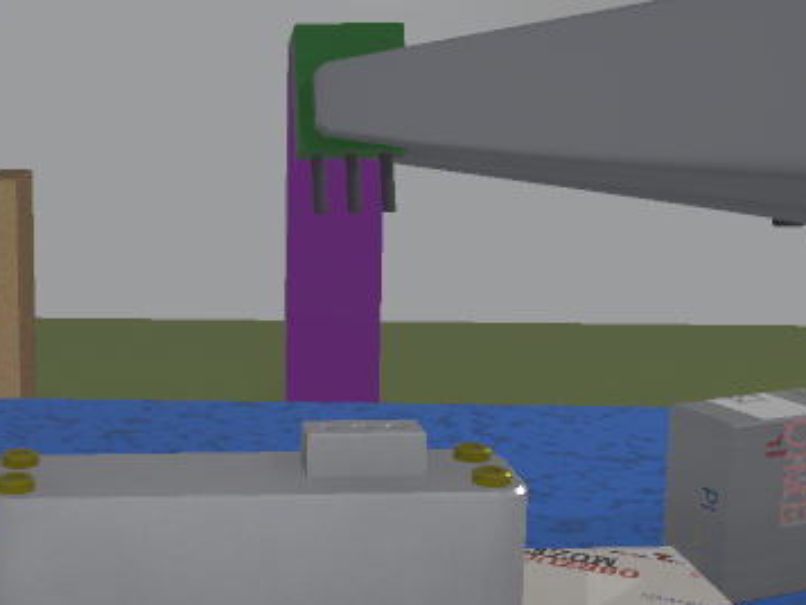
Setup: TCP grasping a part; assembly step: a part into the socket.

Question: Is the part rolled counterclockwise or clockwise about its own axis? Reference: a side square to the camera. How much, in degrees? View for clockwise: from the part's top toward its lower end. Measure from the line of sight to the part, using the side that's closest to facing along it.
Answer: 9° counterclockwise

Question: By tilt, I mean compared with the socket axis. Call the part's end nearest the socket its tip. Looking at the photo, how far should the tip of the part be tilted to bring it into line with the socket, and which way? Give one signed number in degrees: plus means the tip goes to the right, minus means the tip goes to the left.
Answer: -4°

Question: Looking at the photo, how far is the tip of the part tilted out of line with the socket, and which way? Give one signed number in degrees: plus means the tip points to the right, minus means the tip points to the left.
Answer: 4°

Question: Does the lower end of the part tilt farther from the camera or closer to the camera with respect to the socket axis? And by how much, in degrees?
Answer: 18° closer

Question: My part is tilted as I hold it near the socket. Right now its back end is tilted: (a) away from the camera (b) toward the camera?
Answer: a

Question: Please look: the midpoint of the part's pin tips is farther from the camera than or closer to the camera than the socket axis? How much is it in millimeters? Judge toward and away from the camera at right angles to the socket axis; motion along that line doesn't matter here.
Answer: 8.1 mm closer
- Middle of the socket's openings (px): [363, 426]
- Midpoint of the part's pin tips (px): [354, 211]
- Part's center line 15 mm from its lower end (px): [350, 112]
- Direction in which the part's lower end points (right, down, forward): [0.03, 0.99, -0.15]
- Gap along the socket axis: 34.8 mm
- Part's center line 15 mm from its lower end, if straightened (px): [356, 109]
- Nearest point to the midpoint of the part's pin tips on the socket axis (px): [367, 205]
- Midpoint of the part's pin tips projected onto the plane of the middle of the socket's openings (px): [350, 440]
